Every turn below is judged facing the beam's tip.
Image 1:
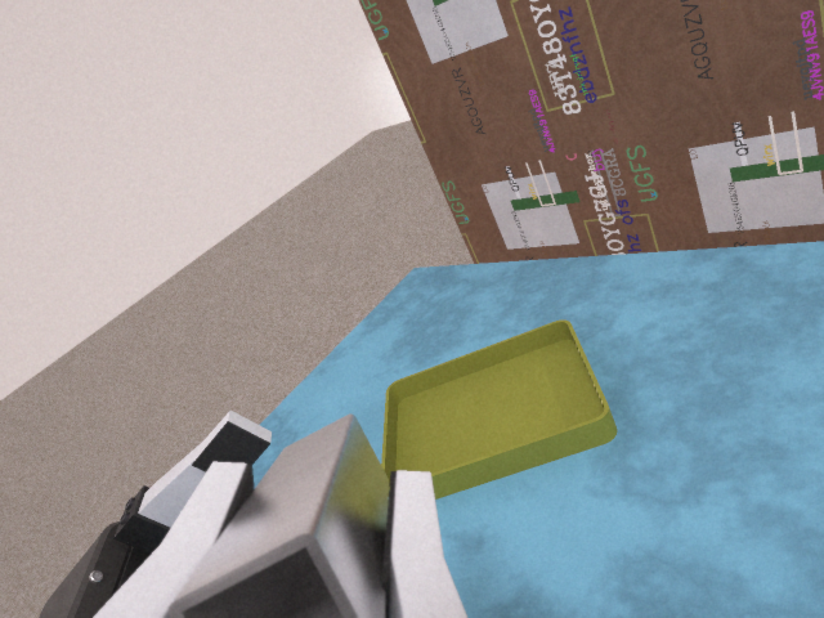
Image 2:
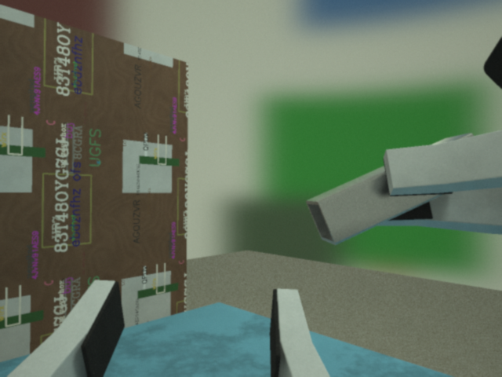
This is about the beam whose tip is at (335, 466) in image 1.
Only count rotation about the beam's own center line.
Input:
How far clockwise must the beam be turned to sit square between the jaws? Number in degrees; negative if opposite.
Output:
-30

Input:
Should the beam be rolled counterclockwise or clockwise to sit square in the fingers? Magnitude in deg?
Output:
Counterclockwise, 30 deg

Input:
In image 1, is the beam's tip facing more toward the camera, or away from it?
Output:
Away
